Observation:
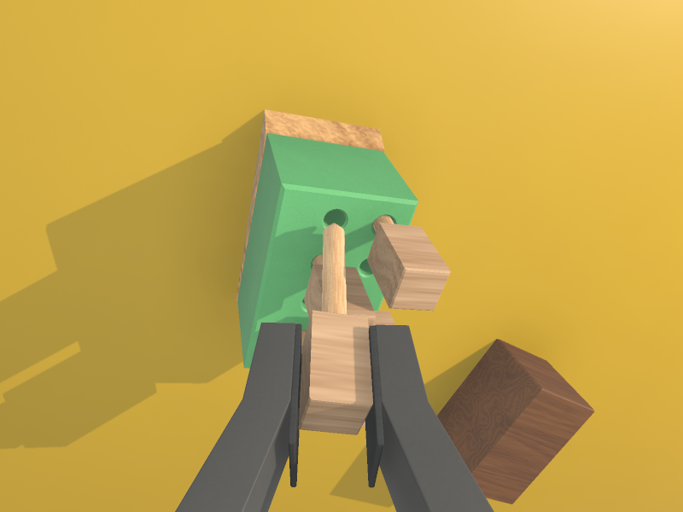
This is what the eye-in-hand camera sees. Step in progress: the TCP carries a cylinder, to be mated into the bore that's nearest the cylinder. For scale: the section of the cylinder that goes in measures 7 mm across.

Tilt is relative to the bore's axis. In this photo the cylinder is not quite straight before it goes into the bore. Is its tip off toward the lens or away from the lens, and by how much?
Toward the lens, 5°
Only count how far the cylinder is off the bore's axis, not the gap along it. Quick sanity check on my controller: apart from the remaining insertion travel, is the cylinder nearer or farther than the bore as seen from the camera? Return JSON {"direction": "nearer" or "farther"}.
{"direction": "nearer"}
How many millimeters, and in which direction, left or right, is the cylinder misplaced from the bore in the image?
0.9 mm, left
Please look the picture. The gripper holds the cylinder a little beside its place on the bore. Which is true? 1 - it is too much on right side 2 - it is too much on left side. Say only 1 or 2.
2
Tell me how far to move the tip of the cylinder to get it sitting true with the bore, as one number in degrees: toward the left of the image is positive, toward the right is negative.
14°
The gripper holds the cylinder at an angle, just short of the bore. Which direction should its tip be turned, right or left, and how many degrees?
Left, 14 degrees
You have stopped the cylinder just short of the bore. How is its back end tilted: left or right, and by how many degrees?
Left, 14°
